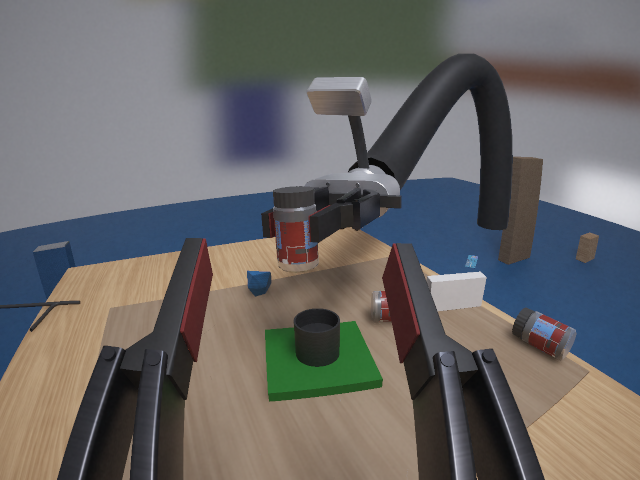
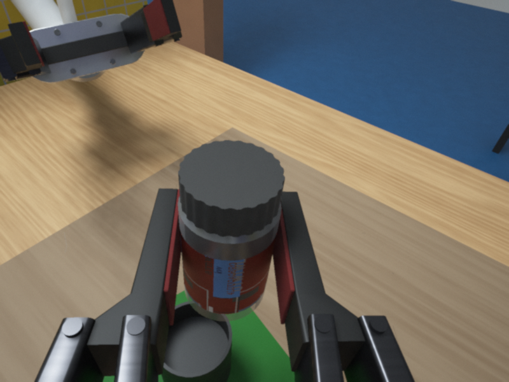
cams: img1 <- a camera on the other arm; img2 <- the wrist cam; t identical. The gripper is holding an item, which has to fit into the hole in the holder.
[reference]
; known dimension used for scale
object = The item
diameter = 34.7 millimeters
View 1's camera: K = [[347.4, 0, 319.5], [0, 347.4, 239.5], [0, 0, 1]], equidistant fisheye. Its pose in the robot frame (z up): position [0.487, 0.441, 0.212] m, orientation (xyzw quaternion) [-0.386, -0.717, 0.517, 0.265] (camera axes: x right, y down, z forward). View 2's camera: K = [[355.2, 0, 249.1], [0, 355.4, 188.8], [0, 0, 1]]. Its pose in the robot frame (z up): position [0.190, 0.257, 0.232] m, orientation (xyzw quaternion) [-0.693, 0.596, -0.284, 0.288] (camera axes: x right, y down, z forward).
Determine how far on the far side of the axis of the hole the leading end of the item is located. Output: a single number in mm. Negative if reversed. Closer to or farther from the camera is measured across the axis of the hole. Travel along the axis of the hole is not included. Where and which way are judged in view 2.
-2.9

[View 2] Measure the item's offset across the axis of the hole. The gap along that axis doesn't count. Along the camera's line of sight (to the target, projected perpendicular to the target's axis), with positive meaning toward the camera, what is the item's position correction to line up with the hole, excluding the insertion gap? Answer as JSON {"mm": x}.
{"mm": -2.9}

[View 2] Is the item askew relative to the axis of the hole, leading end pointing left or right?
left

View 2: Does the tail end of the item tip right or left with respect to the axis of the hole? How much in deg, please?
1.7 deg right

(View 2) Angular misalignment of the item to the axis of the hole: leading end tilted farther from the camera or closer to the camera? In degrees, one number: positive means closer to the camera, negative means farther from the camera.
-1.0

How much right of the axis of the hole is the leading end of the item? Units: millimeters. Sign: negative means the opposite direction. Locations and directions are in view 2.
16.4

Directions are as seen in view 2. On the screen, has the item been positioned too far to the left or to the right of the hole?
It has been positioned too far to the right.

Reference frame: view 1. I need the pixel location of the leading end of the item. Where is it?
(298, 265)

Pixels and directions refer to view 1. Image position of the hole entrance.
(316, 319)

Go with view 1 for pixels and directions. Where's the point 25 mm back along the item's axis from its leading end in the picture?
(296, 237)

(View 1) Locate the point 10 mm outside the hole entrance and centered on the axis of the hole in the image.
(316, 310)

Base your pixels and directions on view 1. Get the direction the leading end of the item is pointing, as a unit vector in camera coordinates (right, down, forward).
[0.04, 0.95, 0.30]

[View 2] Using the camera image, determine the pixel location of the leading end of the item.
(225, 285)

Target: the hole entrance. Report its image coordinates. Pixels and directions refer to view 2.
(193, 335)

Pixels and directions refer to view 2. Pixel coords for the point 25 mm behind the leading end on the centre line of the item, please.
(227, 250)

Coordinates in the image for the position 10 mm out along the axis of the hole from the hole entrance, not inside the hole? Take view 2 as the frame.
(192, 326)

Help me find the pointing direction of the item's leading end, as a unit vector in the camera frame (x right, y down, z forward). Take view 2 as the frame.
[-0.08, 0.73, 0.68]

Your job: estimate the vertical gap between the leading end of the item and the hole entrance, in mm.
49.3

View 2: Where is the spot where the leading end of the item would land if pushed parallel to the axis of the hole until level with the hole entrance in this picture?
(224, 337)

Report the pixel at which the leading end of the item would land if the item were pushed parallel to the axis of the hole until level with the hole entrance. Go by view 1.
(300, 315)
